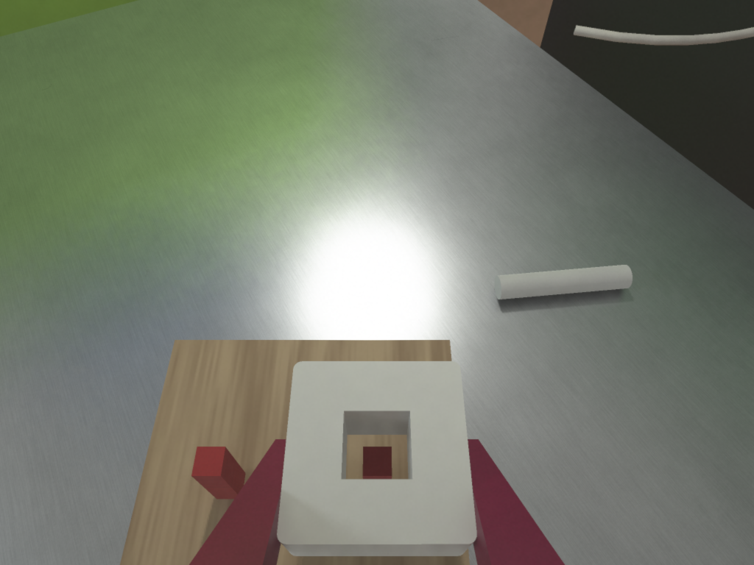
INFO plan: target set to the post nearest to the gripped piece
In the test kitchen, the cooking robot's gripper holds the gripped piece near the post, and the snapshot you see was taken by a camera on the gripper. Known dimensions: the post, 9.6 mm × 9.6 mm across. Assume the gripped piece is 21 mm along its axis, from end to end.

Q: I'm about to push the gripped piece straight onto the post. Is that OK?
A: Yes. It's lined up and straight, so slide it straight on.
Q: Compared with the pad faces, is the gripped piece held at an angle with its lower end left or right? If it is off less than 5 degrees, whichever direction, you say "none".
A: none
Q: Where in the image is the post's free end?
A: [377, 461]
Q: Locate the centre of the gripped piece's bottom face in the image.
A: [377, 465]
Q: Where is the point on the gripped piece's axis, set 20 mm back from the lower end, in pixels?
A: [376, 445]
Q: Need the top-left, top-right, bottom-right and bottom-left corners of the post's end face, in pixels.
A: [363, 446], [391, 446], [392, 475], [362, 475]
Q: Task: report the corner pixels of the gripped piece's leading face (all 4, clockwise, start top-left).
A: [302, 388], [452, 388], [466, 556], [287, 556]
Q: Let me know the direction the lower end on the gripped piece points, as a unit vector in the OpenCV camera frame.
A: [0.00, 0.57, 0.82]
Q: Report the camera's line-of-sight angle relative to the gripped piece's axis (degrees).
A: 16 degrees
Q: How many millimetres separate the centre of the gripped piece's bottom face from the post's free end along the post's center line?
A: 7.0 mm
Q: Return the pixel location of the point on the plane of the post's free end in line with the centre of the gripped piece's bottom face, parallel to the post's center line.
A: [377, 471]
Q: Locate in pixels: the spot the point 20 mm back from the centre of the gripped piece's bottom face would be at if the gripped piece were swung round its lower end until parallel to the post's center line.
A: [377, 445]
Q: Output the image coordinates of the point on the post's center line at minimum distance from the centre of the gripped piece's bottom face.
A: [377, 454]
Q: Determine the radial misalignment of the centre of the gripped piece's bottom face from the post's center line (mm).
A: 3.3 mm
